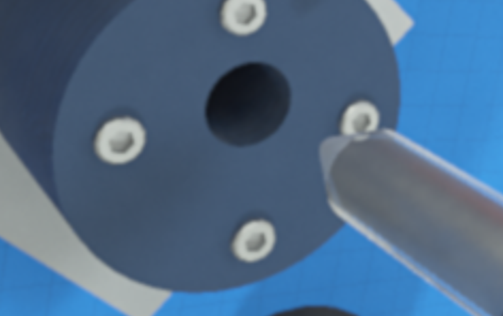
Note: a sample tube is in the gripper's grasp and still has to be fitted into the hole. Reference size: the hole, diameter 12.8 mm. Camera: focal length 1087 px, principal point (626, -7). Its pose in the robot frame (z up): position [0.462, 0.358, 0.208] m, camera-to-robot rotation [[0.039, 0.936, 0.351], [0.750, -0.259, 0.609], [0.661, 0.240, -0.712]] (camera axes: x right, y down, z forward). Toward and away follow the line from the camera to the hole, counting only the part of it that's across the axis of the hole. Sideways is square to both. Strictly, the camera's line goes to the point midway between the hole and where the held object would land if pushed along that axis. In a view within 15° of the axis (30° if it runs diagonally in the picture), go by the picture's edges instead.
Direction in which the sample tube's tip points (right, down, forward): [-0.67, -0.21, 0.71]
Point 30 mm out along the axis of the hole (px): (349, 180)
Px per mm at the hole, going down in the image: 7.3
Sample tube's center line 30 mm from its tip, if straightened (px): (452, 238)

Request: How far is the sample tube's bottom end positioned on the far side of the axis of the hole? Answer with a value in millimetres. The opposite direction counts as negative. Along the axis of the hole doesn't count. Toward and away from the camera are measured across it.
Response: +3

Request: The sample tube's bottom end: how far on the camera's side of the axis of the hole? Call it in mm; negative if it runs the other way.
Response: -3

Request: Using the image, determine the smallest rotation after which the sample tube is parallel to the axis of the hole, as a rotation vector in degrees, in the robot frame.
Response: [1, 1, 0]
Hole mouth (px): (249, 104)
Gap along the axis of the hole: 18 mm

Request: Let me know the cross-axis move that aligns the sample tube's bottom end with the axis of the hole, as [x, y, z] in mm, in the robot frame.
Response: [-1.2, -3.1, 0.0]
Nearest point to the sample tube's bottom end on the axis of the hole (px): (307, 148)
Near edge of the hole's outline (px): (216, 80)

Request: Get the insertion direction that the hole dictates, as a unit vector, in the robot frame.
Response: [0.00, 0.00, -1.00]
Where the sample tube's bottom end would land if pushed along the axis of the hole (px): (270, 105)
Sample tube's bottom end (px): (329, 148)

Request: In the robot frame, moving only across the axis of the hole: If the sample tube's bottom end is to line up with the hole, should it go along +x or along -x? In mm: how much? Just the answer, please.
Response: -x, 1 mm

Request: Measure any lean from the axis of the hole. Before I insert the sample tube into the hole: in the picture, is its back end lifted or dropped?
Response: Lifted
